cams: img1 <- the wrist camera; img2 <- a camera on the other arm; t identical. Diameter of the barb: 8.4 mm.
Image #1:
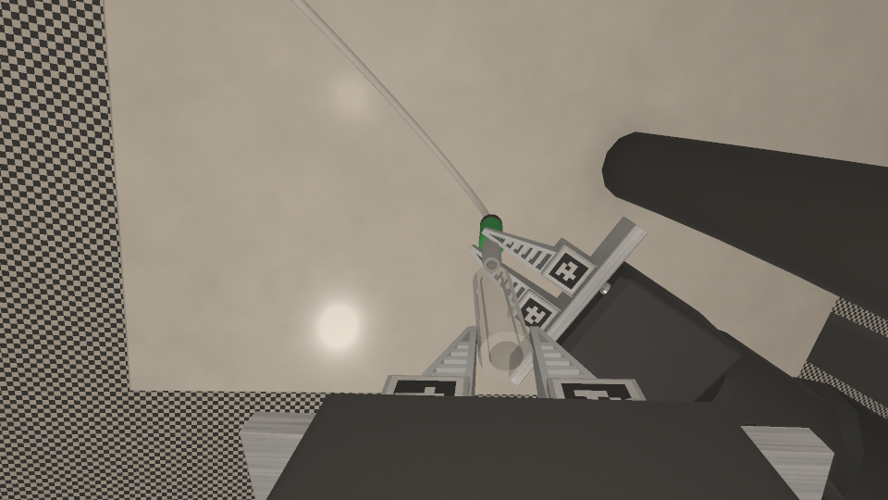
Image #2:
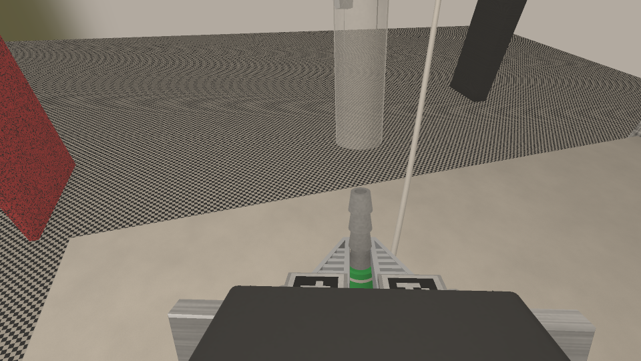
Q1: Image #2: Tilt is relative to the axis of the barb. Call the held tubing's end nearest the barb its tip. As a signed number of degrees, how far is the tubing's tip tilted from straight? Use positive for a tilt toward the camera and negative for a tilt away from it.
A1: -5°

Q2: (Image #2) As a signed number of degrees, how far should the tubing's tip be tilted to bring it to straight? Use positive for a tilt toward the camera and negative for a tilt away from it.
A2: +5°

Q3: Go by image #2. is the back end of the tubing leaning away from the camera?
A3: no

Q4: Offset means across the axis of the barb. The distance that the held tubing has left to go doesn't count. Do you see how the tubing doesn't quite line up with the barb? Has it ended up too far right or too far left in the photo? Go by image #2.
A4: It's ended up too far left.

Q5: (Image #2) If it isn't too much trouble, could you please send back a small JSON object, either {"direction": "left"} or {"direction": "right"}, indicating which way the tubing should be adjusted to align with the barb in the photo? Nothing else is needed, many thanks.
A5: {"direction": "right"}

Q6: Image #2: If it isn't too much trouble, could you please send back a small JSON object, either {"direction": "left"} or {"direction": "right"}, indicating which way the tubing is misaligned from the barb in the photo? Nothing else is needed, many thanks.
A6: {"direction": "left"}
